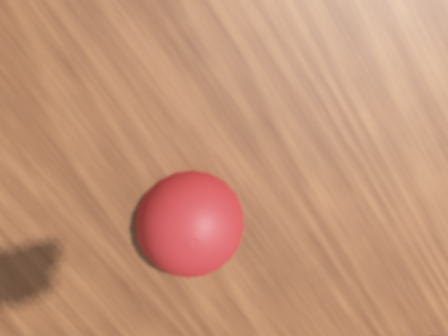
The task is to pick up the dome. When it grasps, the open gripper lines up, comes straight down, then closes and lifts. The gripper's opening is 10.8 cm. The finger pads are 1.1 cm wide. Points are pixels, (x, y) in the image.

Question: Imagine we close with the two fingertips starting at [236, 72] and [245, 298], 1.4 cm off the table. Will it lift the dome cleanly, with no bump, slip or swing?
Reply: No.
